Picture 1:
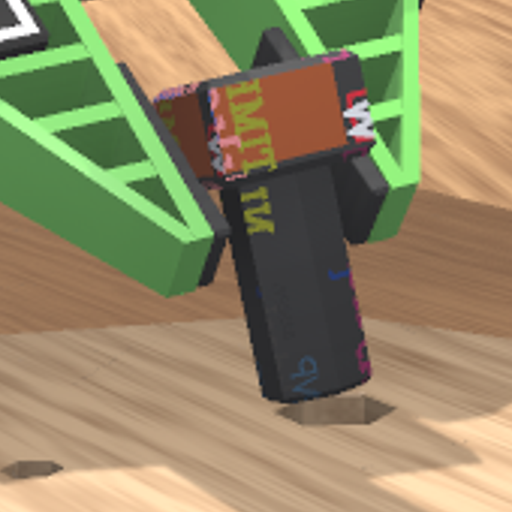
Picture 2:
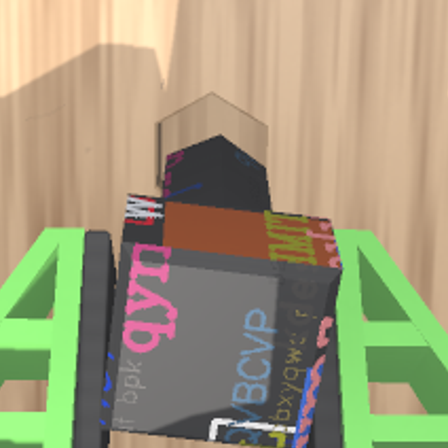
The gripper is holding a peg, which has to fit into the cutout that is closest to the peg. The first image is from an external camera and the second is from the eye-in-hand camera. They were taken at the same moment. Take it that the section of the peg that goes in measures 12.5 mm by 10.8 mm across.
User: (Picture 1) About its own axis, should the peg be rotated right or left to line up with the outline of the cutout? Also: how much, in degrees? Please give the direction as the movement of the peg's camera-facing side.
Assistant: Right, 7°

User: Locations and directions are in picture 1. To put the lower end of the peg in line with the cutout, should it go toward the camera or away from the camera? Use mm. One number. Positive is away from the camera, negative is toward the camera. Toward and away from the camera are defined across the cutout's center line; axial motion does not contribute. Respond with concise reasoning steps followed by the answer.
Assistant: Tip at [318, 392], cutout at [335, 408]
Gap along the axis ≈ 1.2 mm
Pushed straight in, it lands at [318, 403]
Its miss has a component of 5.8 px away from the camera
Scale that way ≈ 2.53 px/mm
Offset = 5.8 / 2.53 = 2.3 mm
Answer: -2.3

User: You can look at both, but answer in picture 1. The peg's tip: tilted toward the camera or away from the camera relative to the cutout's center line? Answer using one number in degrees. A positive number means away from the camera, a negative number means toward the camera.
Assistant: -8

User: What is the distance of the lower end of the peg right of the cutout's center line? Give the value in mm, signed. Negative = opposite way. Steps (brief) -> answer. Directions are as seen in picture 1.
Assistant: Tip at [318, 392], cutout at [335, 408]
Gap along the axis ≈ 1.2 mm
Pushed straight in, it lands at [318, 403]
Its miss has a component of 16.2 px left
Scale that way ≈ 9.08 px/mm
Offset = 16.2 / 9.08 = 1.8 mm
Answer: -1.8

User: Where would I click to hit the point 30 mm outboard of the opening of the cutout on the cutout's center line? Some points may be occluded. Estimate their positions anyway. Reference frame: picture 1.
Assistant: [330, 137]

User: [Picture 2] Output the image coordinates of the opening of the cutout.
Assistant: [210, 157]

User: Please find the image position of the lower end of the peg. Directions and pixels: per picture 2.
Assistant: [212, 185]

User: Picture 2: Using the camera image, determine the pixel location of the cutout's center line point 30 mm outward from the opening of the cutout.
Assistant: [185, 212]

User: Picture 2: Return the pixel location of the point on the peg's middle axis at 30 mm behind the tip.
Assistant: [216, 320]

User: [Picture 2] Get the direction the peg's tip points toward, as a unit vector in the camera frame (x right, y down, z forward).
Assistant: [0.01, -0.40, 0.91]

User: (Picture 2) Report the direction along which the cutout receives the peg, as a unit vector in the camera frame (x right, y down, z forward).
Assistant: [0.09, -0.20, 0.98]

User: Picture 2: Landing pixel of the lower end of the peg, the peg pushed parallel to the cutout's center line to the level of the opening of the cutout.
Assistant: [213, 183]

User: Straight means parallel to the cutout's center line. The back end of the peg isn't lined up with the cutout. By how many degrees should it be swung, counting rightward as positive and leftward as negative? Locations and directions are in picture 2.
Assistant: -5°

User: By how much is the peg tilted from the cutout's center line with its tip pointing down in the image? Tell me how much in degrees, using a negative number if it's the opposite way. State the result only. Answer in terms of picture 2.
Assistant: -12
